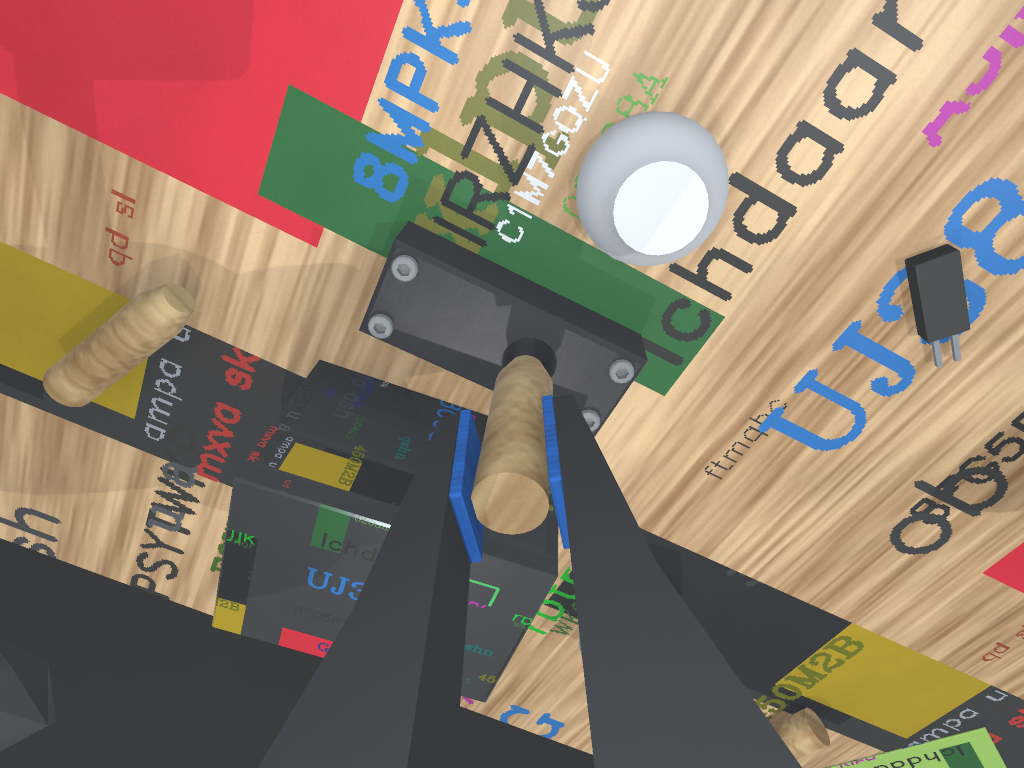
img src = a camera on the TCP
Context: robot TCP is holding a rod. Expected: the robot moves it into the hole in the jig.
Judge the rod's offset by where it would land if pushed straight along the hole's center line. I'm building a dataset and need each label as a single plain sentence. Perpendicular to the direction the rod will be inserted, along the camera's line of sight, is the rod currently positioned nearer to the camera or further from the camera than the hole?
It is positioned further from the camera.

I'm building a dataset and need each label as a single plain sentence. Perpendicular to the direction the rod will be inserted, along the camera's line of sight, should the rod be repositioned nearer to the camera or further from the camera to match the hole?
It should be repositioned nearer to the camera.

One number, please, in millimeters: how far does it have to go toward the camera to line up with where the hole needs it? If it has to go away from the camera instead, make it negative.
+1 mm

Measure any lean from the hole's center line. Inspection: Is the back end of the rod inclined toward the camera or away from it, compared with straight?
The back end is inclined 2° toward the camera.

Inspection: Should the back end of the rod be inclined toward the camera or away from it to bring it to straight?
The back end should be inclined 2° away from the camera.

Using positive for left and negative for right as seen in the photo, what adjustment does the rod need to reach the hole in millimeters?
-1 mm

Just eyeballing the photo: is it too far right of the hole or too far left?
It's too far left.

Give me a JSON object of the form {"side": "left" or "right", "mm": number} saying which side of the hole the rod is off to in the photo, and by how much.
{"side": "left", "mm": 1}
